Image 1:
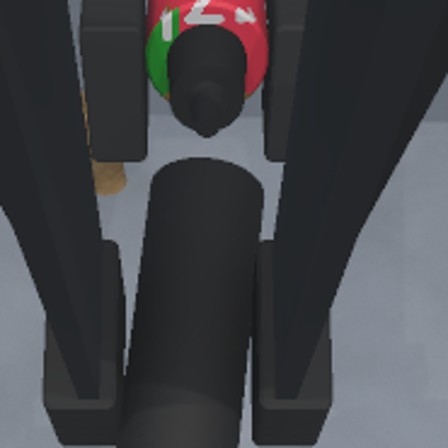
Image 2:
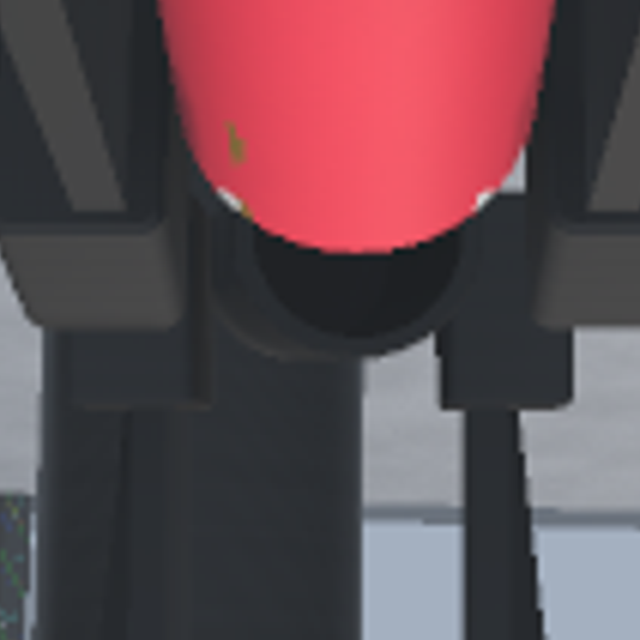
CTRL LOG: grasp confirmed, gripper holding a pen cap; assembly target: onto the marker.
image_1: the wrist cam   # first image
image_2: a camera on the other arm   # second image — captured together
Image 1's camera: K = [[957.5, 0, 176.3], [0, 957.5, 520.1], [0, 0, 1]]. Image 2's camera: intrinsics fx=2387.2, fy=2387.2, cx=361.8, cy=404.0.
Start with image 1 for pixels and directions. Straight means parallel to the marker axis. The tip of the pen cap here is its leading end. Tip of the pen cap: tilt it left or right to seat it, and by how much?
Left by 6°
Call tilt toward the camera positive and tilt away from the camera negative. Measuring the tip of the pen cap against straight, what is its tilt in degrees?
+18°
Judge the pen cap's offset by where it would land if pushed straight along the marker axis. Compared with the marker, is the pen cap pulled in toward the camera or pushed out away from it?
Pushed out
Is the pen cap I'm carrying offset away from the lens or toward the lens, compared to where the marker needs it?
It's offset away from the lens.
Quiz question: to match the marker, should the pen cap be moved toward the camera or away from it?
Toward it
